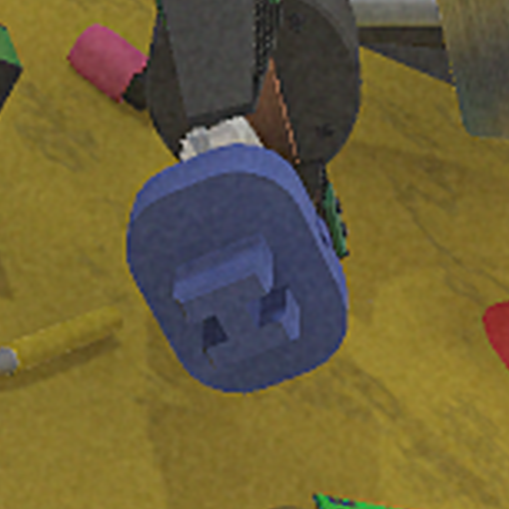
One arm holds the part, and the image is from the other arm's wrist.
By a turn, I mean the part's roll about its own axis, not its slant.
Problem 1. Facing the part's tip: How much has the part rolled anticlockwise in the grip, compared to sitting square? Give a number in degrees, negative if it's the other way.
9
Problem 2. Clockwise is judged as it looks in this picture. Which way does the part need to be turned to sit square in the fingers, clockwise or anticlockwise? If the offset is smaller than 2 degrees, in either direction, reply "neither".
clockwise
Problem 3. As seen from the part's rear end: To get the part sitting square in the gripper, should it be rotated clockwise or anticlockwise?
anticlockwise
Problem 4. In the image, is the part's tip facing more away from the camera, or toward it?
toward
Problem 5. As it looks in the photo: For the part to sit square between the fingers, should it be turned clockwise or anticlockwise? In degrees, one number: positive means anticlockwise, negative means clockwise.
-9
